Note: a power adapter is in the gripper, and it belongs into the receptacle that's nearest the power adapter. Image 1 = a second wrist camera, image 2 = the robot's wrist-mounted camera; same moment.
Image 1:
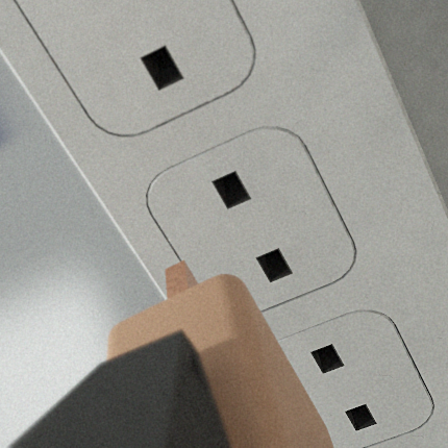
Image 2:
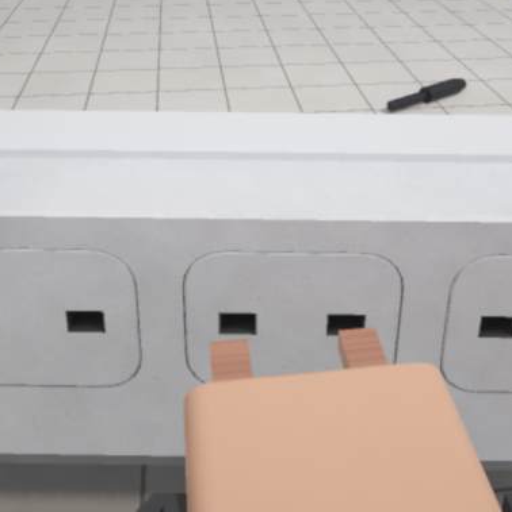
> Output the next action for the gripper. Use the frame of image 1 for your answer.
Swing the power adapter's rear end 2° to the left and 9° away from the viewer, pivoting on its tip. Move the power adapter 12.0 mm to the right and 4.4 mm toward the viewer. Then slide it straight in.

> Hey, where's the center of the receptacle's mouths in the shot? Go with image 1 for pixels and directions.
(253, 228)

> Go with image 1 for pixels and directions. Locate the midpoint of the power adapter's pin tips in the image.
(209, 321)

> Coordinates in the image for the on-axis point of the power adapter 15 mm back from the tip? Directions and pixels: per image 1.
(218, 376)

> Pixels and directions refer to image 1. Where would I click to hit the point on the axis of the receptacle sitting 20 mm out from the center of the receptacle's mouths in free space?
(270, 295)

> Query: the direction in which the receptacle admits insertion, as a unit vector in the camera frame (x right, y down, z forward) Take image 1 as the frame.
[0.00, -0.40, 0.92]

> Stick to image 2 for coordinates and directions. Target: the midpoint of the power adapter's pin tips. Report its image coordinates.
(292, 341)

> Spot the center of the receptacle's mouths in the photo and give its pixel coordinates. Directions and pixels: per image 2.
(291, 324)

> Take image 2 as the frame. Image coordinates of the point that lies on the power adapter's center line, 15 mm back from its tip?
(308, 414)

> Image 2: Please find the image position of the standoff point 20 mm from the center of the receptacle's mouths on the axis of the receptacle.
(295, 399)

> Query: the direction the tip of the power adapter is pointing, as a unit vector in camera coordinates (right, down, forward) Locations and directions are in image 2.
[-0.13, -0.46, 0.88]

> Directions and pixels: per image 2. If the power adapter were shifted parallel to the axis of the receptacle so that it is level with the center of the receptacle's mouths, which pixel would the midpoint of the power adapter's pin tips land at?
(289, 272)

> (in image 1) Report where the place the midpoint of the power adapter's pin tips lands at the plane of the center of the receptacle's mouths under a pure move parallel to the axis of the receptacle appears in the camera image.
(201, 254)

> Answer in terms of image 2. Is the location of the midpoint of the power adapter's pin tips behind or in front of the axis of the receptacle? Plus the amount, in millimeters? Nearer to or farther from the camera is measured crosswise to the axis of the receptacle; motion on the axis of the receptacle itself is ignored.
12.8 mm in front

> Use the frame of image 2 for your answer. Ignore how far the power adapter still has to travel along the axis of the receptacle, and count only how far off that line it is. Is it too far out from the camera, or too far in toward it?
Too far in toward the camera, 12.8 mm.
